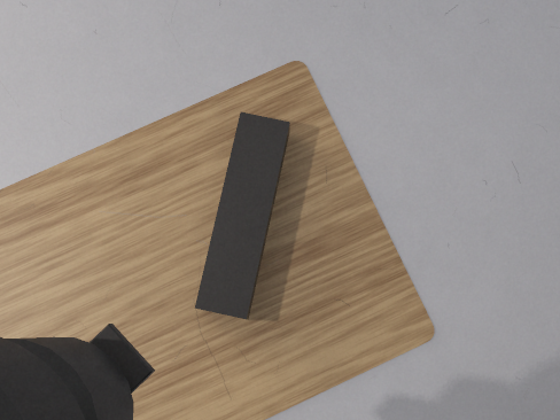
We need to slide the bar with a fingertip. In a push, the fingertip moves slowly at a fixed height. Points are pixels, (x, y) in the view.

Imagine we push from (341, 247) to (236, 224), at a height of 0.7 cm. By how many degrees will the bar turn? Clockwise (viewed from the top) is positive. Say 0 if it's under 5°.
23
